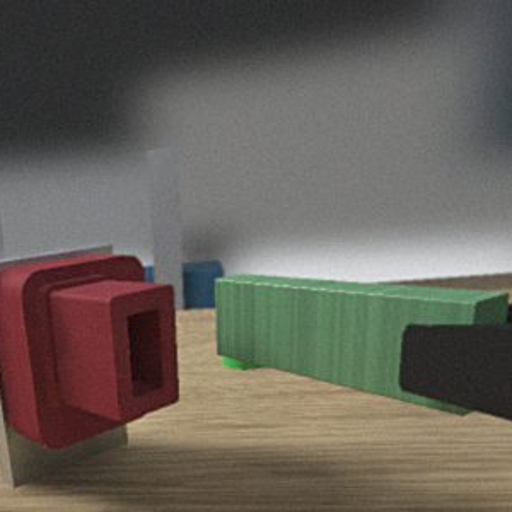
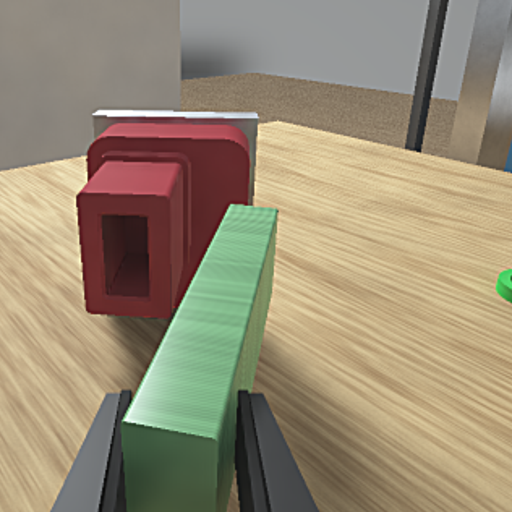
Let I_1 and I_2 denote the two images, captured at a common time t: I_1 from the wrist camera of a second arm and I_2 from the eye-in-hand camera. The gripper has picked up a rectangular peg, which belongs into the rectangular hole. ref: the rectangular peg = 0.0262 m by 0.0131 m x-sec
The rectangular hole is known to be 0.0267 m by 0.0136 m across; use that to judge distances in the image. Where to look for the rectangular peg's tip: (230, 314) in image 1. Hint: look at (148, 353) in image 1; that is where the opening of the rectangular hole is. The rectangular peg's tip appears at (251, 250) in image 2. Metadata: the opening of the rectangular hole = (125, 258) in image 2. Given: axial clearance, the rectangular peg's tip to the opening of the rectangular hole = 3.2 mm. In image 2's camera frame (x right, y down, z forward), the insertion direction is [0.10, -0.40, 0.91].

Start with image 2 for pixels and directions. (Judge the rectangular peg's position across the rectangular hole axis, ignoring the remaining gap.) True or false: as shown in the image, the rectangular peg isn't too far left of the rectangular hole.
True

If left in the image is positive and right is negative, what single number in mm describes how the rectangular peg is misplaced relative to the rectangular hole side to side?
-34.5 mm

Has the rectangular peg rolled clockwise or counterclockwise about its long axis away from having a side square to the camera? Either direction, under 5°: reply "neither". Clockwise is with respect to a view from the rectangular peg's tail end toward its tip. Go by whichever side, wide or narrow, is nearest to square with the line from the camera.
counterclockwise

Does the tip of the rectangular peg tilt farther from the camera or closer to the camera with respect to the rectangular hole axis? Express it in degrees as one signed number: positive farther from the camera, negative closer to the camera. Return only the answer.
-2

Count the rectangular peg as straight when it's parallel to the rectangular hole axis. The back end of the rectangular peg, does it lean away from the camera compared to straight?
Yes

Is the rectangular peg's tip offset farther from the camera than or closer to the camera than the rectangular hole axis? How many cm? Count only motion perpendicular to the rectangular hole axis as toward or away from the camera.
1.31 cm closer

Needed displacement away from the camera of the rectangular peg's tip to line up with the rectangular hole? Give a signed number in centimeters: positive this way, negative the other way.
1.31
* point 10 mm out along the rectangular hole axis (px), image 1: (170, 358)
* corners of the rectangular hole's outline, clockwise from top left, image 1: (128, 316), (161, 308), (165, 388), (135, 399)
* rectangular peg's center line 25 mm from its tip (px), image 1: (286, 323)
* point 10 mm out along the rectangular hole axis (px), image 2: (118, 274)
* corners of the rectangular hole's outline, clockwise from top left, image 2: (99, 215), (146, 217), (149, 299), (105, 296)
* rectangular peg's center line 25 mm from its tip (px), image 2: (236, 294)
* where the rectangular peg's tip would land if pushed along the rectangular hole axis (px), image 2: (251, 245)
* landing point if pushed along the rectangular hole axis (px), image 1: (223, 314)

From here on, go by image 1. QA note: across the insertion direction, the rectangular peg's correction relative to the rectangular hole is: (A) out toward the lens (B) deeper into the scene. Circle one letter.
A
